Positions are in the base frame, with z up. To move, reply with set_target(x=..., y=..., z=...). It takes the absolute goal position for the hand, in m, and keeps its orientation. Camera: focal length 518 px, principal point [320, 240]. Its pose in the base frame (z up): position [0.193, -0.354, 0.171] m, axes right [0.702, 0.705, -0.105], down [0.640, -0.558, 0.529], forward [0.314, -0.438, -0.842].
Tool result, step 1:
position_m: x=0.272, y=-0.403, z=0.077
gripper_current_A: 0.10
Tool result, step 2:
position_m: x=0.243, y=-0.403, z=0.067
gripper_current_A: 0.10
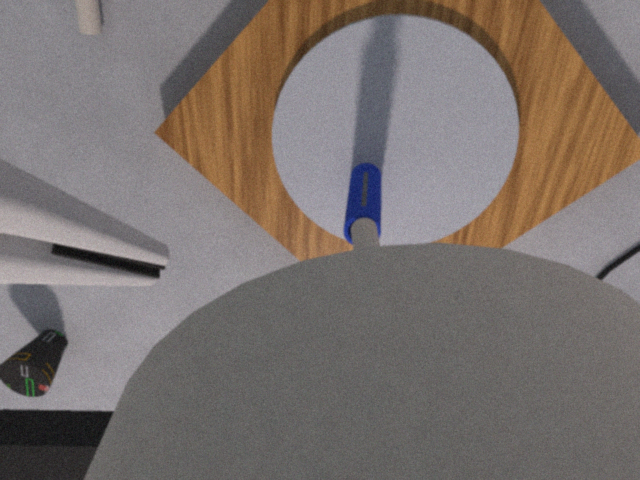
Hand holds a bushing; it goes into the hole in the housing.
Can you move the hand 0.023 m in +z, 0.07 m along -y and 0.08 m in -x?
set_target(x=0.163, y=-0.473, z=0.090)

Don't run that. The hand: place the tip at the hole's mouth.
set_target(x=0.244, y=-0.405, z=0.064)
